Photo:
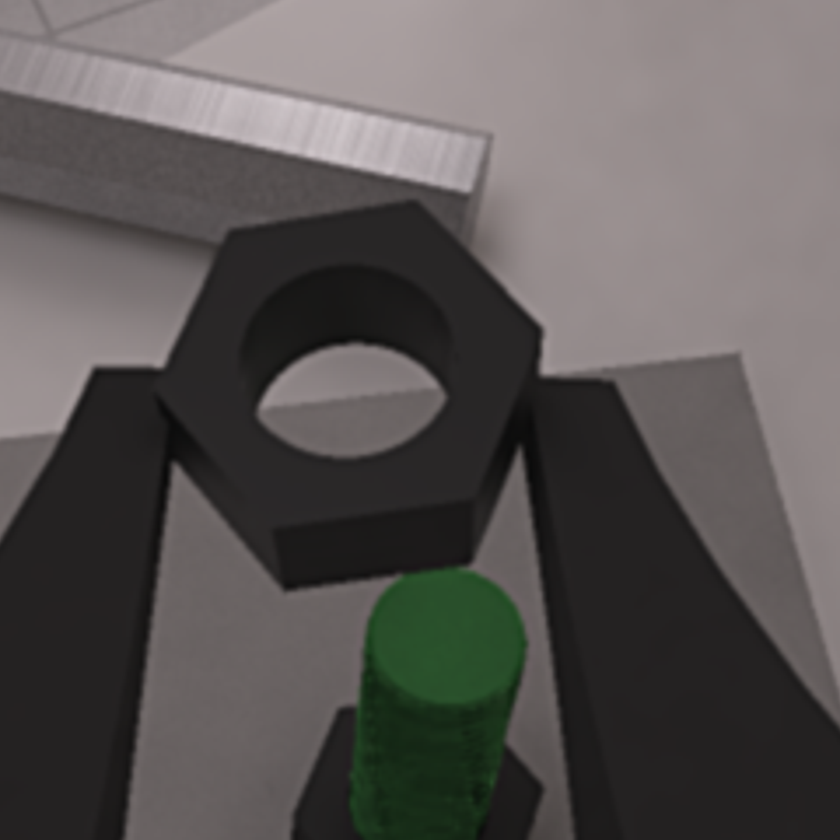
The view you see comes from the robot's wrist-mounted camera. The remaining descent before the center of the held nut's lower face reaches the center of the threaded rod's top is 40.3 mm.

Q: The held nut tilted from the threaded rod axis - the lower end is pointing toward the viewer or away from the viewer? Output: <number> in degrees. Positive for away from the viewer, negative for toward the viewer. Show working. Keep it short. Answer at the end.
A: If it were straight, the held nut would be seen about 30° from end-on
It's seen about 25° from end-on
Its upper end leans 30 - 25 = 5° toward the viewer, so its lower end points away from the viewer
Answer: +5
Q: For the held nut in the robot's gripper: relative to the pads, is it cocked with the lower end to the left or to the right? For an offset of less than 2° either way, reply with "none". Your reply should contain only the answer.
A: Right
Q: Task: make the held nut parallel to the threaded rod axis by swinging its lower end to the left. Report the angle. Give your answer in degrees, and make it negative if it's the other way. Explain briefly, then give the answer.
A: Lower end at (353, 434)
10 mm back along its center line: (348, 379)
If it were straight, that would be at (358, 369)
The difference has a component of 8.0 px to the left
At about 13.1 px/mm, that's 8.0 / 13.1 = 0.6 mm
Its upper end leans asin(0.6 / 10) = 3° that way, so its lower end points to the right
Answer: +3
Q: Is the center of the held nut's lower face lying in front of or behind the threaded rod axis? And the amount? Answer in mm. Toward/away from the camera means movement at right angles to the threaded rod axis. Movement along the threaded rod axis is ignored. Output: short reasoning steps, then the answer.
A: Lower end at (353, 434), threaded rod at (446, 634)
Gap along the axis ≈ 40.3 mm
Pushed straight on, it lands at (340, 640)
Its miss has a component of 19.4 px toward the viewer
Scale that way ≈ 9.36 px/mm
Offset = 19.4 / 9.36 = 2.1 mm
Answer: In front, 2.1 mm
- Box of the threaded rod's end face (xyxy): [371, 568, 522, 703]
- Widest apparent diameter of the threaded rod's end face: 151 px
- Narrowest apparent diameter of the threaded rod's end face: 134 px
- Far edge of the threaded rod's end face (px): (453, 568)
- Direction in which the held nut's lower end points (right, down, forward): [0.16, 0.42, 0.89]
